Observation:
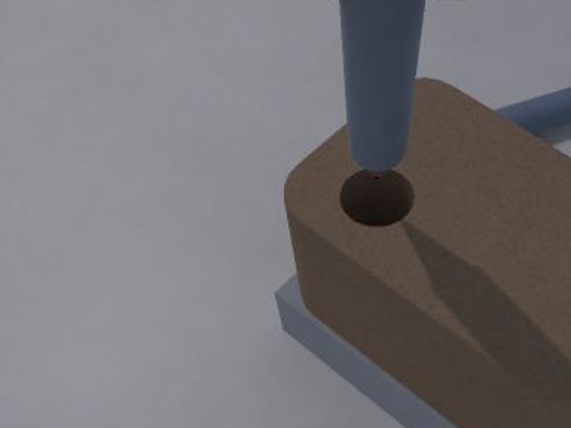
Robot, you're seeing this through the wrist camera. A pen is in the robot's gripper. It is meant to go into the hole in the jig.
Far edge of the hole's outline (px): (376, 167)
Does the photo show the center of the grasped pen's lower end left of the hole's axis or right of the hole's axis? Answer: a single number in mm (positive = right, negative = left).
-0.1
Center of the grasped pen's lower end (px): (376, 177)
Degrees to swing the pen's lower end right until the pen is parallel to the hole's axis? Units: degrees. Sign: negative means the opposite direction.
1
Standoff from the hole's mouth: 8.3 mm
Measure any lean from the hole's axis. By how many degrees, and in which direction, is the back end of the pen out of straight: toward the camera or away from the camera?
21°, toward the camera
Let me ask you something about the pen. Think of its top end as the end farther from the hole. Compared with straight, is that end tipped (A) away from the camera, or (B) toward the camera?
B
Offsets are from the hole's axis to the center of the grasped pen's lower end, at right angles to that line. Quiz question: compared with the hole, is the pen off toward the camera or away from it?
Toward it
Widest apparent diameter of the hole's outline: 75 px
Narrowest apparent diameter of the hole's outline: 59 px
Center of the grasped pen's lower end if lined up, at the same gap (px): (376, 169)
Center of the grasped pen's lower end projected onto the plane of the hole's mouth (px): (376, 204)
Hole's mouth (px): (377, 196)
